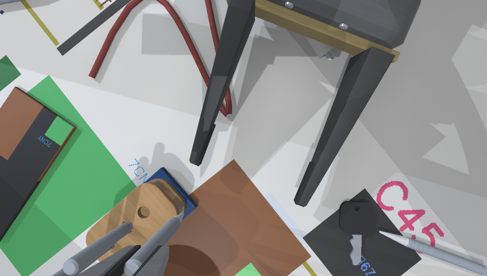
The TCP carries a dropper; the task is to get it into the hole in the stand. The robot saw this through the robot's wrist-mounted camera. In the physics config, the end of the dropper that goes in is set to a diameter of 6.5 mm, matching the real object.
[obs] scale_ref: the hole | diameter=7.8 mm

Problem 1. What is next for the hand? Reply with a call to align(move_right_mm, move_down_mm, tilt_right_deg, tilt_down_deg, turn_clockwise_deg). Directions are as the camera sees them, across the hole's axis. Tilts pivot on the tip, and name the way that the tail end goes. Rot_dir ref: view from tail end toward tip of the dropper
align(-25.3, -0.3, 0, 0, 0)
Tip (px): [182, 213]
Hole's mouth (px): [143, 212]
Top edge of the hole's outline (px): [143, 206]
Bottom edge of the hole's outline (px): [143, 218]
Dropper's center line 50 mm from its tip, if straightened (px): [158, 241]
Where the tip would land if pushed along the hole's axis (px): [183, 213]
